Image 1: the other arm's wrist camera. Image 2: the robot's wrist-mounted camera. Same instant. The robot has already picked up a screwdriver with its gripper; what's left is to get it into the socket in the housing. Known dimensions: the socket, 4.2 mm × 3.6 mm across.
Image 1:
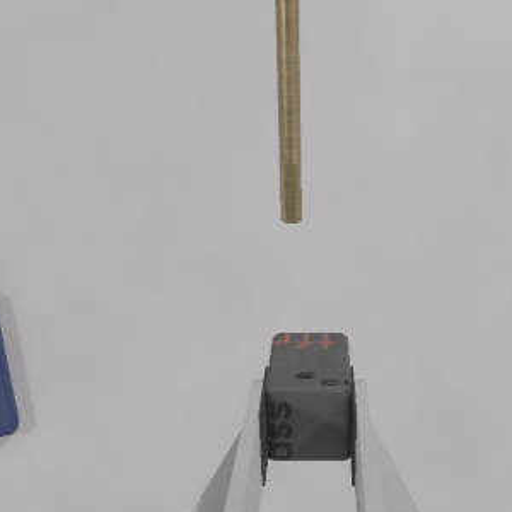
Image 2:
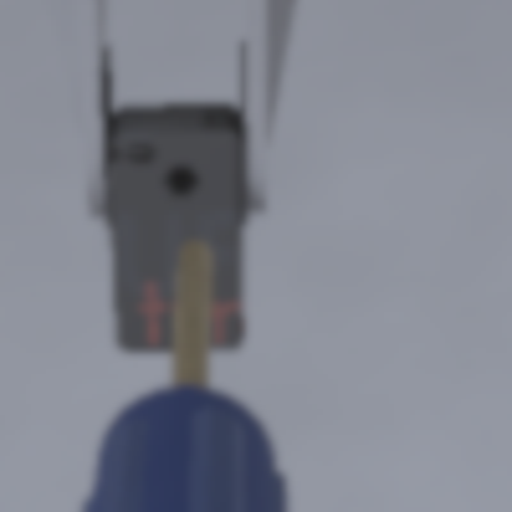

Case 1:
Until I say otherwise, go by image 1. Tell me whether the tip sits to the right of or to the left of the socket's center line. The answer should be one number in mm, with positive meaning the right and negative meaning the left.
-1.9
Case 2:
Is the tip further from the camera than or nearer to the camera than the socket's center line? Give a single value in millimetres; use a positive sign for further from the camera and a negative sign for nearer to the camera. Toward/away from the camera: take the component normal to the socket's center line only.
+0.2
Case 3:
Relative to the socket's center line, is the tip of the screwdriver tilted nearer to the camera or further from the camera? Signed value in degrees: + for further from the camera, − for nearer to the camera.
0
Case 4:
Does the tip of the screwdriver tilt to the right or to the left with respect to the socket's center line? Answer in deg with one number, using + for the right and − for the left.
0
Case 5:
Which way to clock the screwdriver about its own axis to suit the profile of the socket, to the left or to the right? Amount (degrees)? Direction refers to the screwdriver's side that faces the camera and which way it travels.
Hard to tell from this view: probably between 6° left and 32° right. A closer look or another angle would help.
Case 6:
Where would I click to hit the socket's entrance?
(304, 374)
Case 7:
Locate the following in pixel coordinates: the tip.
(291, 221)
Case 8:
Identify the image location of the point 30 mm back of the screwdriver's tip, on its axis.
(287, 29)
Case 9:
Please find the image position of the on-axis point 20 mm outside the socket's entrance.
(302, 273)
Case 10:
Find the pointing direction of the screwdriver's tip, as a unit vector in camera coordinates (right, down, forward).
[0.00, 0.88, 0.48]
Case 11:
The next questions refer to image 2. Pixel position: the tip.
(195, 253)
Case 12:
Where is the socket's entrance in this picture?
(182, 182)
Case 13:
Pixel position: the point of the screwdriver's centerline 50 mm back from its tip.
(189, 413)
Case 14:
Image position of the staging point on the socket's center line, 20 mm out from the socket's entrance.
(179, 229)
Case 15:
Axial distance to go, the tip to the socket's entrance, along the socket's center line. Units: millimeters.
29.2 mm
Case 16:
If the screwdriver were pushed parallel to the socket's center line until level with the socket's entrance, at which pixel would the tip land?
(198, 183)
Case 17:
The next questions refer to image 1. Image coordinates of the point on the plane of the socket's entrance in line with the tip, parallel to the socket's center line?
(294, 373)
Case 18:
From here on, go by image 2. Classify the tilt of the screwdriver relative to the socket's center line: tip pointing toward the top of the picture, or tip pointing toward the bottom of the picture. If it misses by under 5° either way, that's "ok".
ok
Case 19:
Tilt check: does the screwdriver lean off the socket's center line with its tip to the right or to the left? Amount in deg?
0°
